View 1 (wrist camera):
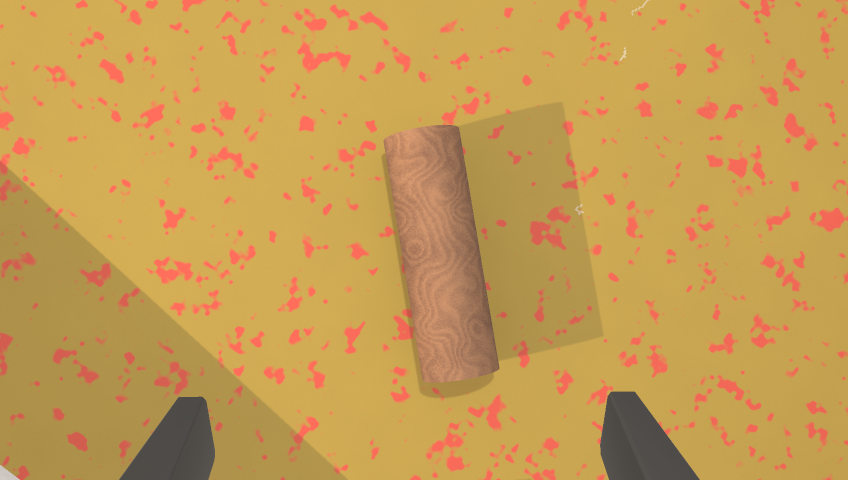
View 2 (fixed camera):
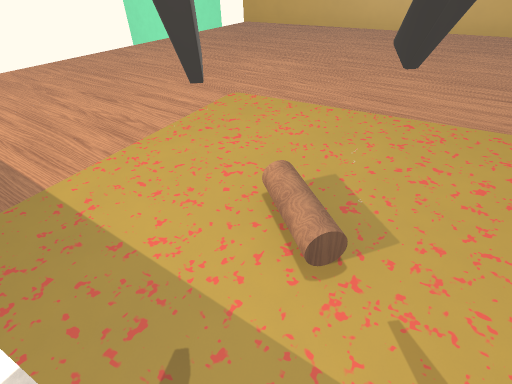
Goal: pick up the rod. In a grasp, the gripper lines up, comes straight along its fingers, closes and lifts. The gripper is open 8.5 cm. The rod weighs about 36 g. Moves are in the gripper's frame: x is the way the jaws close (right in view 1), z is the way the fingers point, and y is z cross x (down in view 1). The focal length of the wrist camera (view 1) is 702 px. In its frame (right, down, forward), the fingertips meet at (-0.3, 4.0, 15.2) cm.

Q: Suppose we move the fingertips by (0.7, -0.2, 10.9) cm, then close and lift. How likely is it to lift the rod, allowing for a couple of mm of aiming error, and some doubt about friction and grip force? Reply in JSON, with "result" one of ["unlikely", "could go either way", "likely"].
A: {"result": "unlikely"}
